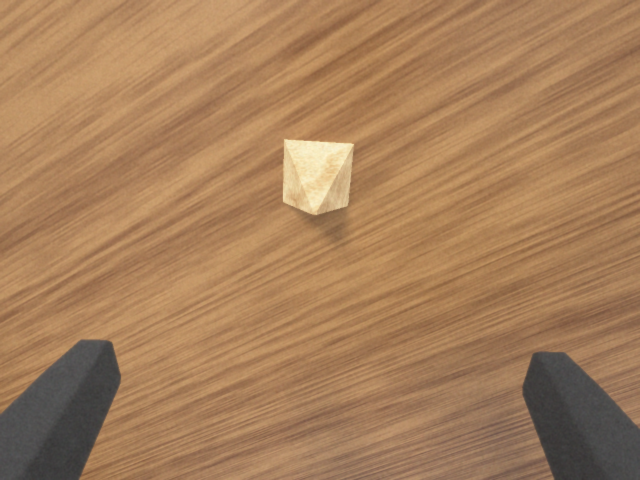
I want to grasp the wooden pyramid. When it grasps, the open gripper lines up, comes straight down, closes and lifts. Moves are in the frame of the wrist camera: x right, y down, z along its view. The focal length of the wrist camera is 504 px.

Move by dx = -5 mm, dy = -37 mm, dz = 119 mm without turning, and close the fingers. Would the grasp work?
No
